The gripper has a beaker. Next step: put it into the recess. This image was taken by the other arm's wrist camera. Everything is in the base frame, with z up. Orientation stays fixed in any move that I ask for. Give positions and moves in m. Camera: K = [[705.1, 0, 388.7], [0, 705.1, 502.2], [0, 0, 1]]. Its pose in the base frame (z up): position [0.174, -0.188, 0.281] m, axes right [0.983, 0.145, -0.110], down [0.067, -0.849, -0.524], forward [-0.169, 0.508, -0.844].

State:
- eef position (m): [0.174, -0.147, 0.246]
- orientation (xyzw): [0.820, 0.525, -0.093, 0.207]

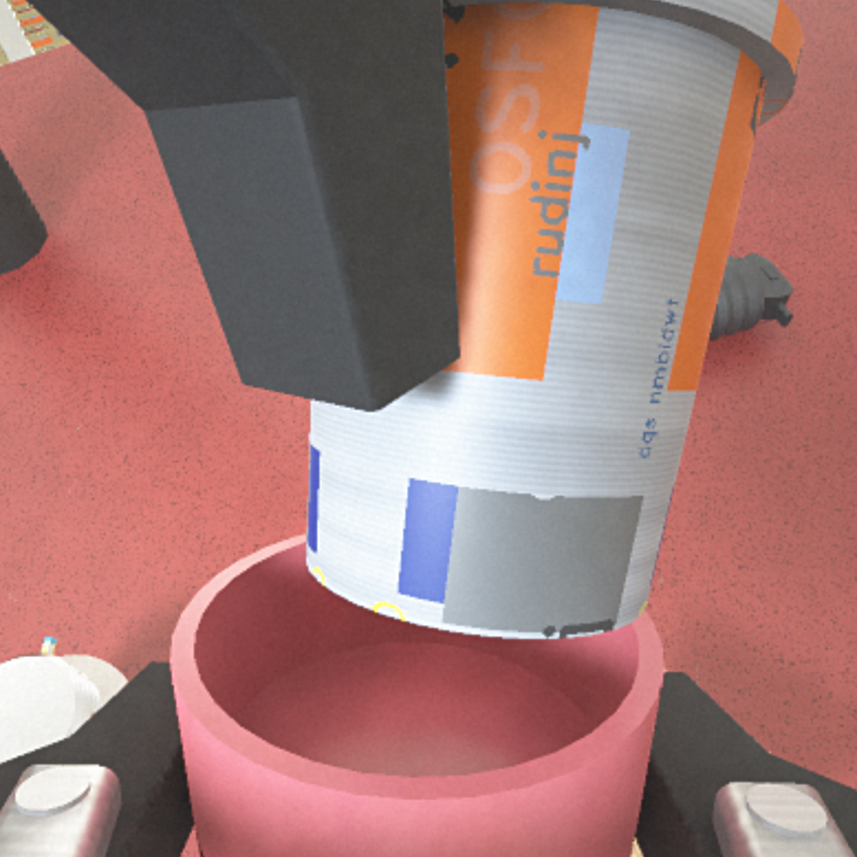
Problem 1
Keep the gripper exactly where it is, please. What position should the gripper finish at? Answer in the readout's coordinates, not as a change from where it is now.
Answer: [0.174, -0.147, 0.246]
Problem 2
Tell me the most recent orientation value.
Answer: [0.820, 0.525, -0.093, 0.207]
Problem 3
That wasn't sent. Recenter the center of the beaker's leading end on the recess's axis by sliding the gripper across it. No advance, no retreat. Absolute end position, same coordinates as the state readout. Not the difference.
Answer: [0.170, -0.147, 0.246]
